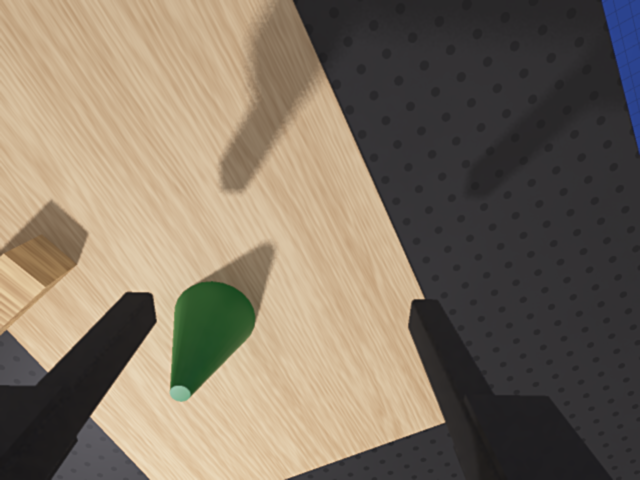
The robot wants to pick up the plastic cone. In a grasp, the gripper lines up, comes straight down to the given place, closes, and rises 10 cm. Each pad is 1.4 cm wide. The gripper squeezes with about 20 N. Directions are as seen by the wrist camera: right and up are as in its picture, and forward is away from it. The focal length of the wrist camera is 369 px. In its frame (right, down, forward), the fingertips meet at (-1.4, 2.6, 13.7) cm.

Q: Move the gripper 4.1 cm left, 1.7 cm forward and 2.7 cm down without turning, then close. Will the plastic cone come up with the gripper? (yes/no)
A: yes
